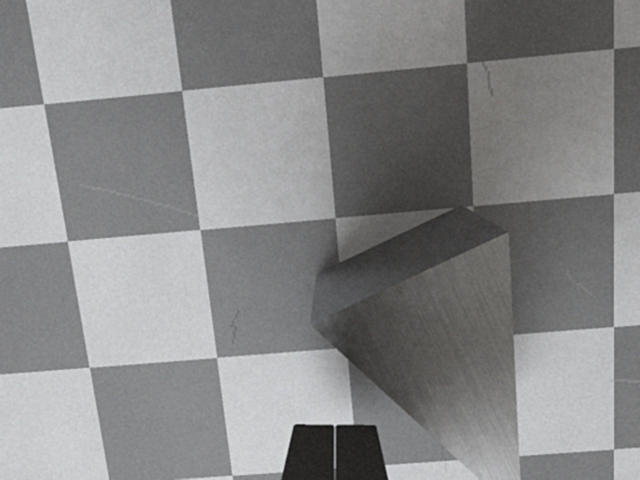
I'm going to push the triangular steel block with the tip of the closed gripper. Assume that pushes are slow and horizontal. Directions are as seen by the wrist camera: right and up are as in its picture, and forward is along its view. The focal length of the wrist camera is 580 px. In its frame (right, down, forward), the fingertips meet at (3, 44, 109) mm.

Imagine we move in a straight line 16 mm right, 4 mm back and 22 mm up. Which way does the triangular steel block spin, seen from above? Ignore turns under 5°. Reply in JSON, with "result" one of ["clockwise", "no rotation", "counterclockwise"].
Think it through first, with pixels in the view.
The push goes from (334, 474) to (421, 364).
In the view, it goes mostly up.
The center of mass is at (430, 328). Projected to the push's height, it's at (438, 344).
The push's line passes through the center of mass.
Pushing up, through the center of mass, slides it with almost no turn.
Answer: {"result": "no rotation"}
